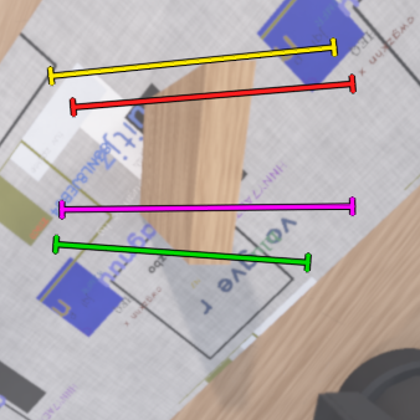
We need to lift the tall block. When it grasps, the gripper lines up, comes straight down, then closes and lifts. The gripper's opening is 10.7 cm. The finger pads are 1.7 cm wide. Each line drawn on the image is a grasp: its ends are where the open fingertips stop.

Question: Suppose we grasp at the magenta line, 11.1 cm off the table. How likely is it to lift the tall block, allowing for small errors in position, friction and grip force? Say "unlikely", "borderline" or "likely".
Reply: likely
